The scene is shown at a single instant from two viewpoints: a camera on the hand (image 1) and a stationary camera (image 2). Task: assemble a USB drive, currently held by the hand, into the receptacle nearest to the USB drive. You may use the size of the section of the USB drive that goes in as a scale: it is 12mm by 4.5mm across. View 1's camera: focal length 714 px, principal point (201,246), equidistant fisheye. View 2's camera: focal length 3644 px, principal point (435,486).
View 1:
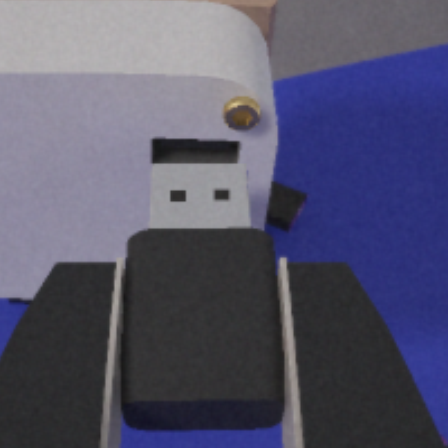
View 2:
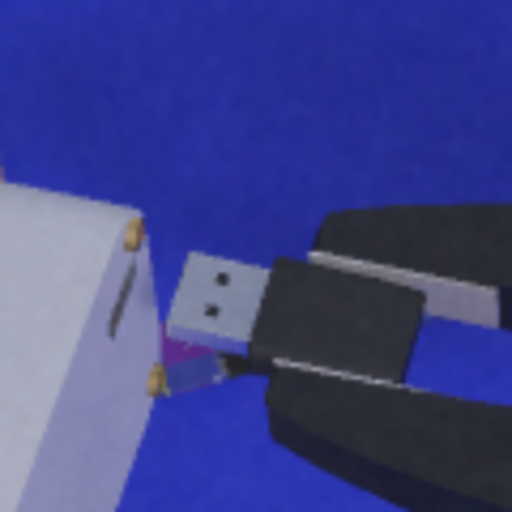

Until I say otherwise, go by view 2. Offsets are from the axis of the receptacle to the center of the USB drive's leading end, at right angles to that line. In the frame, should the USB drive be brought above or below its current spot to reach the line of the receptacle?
Below

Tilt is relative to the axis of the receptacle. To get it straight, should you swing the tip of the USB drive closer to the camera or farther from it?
farther

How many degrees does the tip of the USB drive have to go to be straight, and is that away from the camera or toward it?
4°, away from the camera

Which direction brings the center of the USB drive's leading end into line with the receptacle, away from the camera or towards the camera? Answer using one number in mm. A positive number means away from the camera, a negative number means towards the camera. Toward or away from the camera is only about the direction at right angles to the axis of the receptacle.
+2.8

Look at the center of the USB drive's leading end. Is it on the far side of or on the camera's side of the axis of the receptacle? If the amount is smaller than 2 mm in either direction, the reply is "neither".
Camera's side
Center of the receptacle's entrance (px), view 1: (195,153)
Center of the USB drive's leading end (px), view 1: (199,174)
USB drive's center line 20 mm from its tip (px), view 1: (201,304)
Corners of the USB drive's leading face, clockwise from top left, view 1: (151,162), (246,161), (244,185), (153,186)
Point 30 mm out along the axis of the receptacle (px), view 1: (193,328)
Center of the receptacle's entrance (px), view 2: (122,299)
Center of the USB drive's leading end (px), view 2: (178,294)
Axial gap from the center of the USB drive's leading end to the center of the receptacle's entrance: 8.3 mm
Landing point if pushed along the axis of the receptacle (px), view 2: (121,282)
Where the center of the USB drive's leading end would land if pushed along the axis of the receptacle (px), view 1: (199,133)

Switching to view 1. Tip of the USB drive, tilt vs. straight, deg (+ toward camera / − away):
4°
